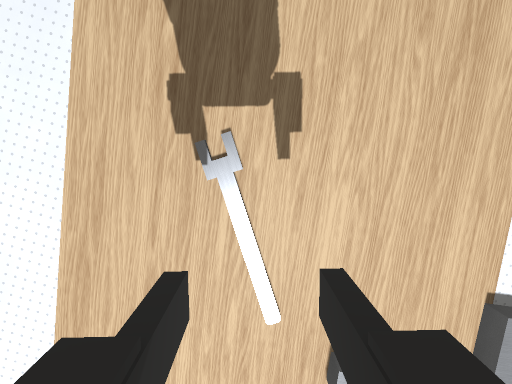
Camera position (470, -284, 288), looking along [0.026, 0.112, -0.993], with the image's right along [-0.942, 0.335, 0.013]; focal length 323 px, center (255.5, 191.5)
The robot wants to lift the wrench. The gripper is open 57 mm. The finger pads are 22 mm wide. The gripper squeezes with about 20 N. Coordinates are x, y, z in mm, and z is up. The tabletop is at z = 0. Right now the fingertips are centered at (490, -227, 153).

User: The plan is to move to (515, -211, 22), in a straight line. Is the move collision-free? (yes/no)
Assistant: yes

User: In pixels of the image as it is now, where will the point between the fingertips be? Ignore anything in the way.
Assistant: (230, 253)

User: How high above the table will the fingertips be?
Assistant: 22 mm
